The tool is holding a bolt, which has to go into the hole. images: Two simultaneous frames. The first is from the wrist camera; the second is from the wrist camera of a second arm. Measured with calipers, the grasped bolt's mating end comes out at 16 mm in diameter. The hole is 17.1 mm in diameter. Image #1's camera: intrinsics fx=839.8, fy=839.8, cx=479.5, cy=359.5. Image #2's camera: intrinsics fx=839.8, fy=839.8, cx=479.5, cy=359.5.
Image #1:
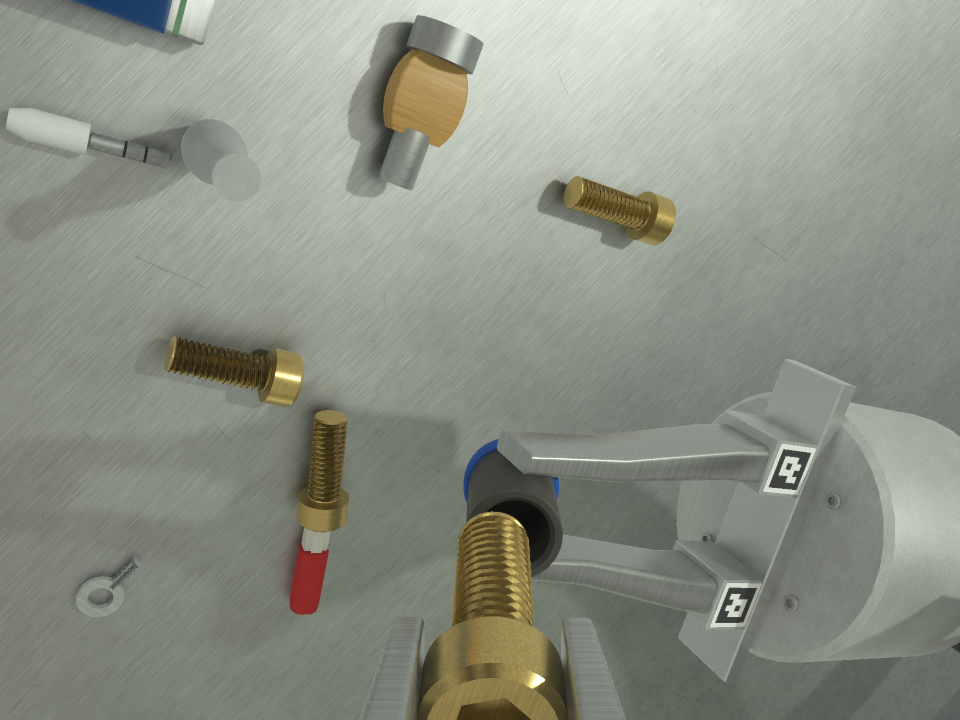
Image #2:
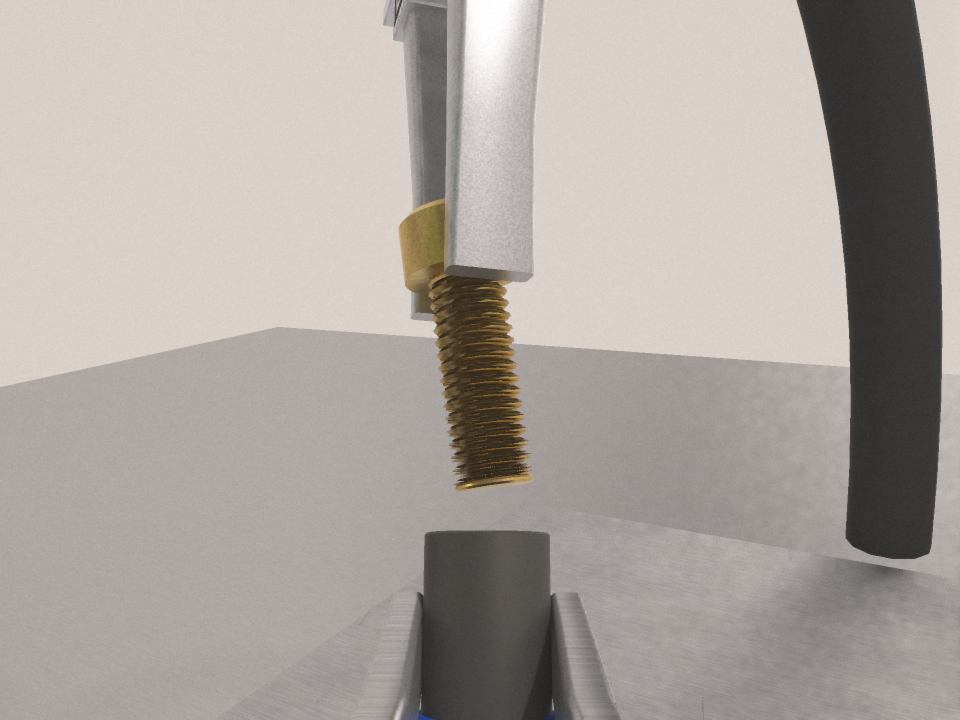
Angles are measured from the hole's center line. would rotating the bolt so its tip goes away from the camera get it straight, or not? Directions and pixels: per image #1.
yes
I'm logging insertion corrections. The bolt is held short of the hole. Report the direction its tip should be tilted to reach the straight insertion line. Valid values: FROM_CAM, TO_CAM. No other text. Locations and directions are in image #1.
FROM_CAM
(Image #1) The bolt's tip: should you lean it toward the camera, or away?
away
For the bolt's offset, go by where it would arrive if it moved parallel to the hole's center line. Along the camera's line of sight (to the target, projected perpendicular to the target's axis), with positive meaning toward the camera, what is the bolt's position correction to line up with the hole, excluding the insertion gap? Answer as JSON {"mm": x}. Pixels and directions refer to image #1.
{"mm": -3.1}
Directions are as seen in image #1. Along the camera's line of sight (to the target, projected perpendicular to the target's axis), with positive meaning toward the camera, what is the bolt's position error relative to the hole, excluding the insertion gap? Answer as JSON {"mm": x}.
{"mm": 3.1}
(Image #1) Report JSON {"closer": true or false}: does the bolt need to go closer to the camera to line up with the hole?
{"closer": false}
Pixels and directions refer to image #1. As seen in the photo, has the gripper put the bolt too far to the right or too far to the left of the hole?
It has put it too far to the left.
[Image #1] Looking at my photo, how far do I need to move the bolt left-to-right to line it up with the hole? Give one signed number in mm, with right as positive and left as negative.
+4.8 mm
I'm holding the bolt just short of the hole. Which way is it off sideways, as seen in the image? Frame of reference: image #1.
Left.
